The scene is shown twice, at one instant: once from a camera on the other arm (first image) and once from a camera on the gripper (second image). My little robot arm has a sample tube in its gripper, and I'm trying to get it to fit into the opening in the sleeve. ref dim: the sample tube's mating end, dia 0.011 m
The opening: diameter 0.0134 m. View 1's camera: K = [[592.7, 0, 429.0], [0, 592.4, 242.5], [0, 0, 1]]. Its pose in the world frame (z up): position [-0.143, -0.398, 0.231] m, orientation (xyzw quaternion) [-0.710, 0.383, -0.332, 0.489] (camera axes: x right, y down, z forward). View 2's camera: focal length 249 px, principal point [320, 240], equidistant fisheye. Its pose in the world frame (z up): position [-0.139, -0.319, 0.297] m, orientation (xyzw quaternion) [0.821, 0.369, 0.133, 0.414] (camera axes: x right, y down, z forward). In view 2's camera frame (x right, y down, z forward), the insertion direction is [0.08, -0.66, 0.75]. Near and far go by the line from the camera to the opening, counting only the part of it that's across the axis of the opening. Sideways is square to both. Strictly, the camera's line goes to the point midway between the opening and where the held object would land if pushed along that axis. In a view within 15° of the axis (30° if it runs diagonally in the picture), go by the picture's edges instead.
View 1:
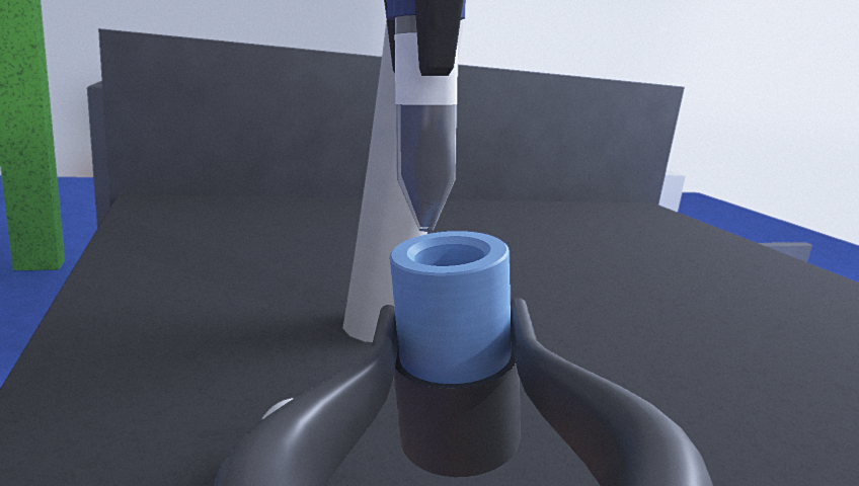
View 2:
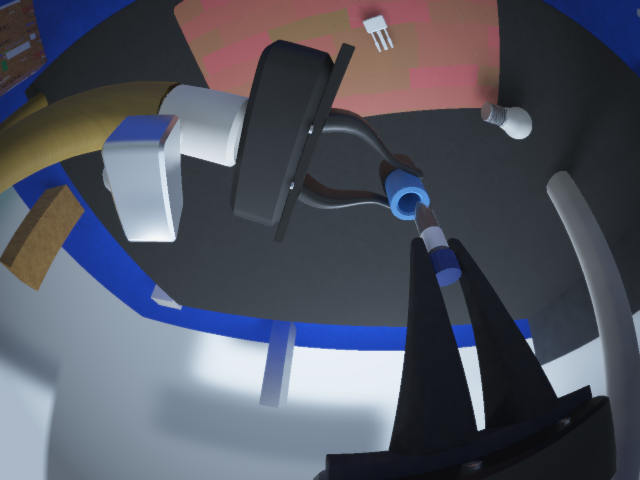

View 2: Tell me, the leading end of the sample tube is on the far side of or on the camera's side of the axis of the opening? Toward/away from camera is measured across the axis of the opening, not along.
camera's side

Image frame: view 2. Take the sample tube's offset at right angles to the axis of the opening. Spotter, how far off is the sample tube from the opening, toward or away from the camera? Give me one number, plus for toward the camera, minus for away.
+1.1 mm

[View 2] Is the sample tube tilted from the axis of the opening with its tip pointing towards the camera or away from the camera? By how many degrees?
towards, 6.3 degrees

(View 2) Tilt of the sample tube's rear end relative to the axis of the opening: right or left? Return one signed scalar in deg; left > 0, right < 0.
-0.1

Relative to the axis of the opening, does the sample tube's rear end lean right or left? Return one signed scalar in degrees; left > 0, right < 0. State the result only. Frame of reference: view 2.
-0.1

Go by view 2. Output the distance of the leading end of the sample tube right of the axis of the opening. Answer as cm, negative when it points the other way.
+0.45

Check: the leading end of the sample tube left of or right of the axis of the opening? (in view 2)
right
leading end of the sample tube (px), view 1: [426, 229]
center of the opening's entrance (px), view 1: [448, 250]
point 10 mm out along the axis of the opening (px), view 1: [445, 199]
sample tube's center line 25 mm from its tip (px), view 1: [426, 95]
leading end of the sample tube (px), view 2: [418, 203]
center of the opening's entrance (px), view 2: [410, 204]
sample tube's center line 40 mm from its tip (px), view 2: [441, 262]
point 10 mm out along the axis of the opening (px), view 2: [414, 214]
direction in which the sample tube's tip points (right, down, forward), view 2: [0.02, -0.73, 0.68]
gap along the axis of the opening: 0.36 cm
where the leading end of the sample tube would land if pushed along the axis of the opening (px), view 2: [417, 199]
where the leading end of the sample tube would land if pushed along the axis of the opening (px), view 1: [427, 247]

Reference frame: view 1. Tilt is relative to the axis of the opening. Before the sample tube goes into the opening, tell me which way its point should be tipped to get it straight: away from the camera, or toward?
Away

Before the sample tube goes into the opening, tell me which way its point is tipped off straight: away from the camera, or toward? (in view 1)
Toward
